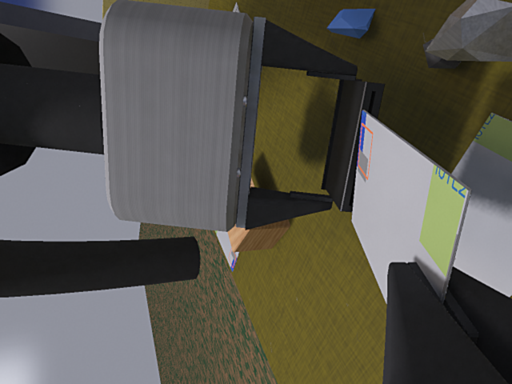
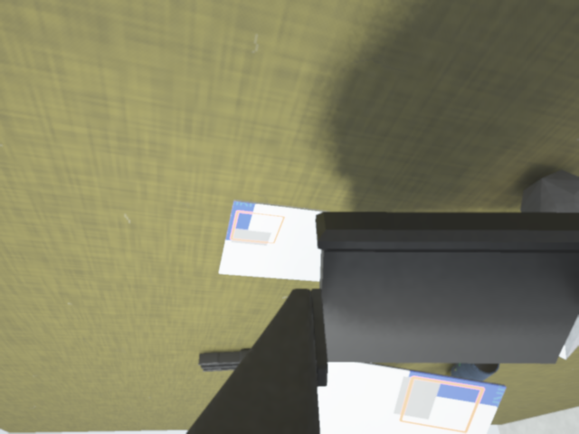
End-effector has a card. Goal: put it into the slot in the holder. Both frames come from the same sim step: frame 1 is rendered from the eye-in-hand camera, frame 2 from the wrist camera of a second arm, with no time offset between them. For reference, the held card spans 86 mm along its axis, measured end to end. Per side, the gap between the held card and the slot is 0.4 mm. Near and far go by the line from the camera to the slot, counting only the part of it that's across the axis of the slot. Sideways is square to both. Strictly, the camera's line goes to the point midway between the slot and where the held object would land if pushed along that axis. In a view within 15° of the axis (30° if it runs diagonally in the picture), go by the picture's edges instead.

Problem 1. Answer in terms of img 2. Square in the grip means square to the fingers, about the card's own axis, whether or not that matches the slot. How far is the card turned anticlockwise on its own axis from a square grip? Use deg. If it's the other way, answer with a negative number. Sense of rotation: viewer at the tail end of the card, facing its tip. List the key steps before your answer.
Across its tip, its midline runs from [311, 353] to [500, 384]
Square in the fingers, that would run from [311, 353] to [500, 384]
So it's rolled about 0°
Answer: 0
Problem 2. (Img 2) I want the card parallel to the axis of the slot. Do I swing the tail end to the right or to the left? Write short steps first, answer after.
Tip at [403, 368]
20 mm back along its center line: [390, 418]
If it were straight, that would be at [394, 414]
The difference has a component of 3.2 px to the left
At about 3.62 px/mm, that's 3.2 / 3.62 = 0.9 mm
Its tail end leans asin(0.9 / 20) = 3° that way, so its tip points to the right
Answer: Right
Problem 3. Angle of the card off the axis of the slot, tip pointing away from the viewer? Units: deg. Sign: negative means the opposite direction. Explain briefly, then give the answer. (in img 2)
Tip at [403, 368]
20 mm back along its center line: [390, 418]
If it were straight, that would be at [394, 414]
The difference has a component of 6.0 px toward the viewer
At about 2.98 px/mm, that's 6.0 / 2.98 = 2.0 mm
Its tail end leans asin(2.0 / 20) = 6° that way, so its tip points away from the viewer
Answer: 6
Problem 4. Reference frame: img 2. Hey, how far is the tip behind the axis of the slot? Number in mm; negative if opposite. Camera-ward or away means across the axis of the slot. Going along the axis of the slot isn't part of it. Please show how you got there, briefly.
Img 2: tip at [403, 368], slot at [431, 350]
Img 1: tip at [357, 169], slot at [361, 151]
Let g be the gap along the axis, d the offset away from img 2's camera, and s the offset to the right in img 2
s ≈ -5.9 mm
In img 2 it looks 7.1 mm out along the axis: 0.7 g - 0.71 d - 0.03 s = 7.1
In img 1 it looks 3.3 mm out along the axis: 0.38 g + 0.57 d - 0.73 s = 3.3
Solving: g = 4.8 mm, d = -5.0 mm
Answer: -5.0
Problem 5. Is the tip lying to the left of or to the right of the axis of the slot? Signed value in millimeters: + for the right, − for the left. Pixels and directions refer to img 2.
-5.9
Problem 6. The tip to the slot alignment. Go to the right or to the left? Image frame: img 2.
Right
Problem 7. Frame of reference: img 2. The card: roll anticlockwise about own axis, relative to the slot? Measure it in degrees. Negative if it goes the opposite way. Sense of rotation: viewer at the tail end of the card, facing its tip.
7
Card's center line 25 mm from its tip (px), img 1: [371, 191]
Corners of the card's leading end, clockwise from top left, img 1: [361, 113], [363, 113], [353, 218], [351, 218]
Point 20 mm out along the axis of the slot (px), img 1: [377, 162]
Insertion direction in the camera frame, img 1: [-0.03, -0.32, 0.95]
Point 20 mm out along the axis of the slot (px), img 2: [420, 397]
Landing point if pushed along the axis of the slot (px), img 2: [406, 356]
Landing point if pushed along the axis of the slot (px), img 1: [354, 166]
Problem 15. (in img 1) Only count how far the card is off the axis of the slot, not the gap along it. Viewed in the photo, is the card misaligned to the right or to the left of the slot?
Left
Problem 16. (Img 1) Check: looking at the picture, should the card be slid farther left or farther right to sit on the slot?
Farther right
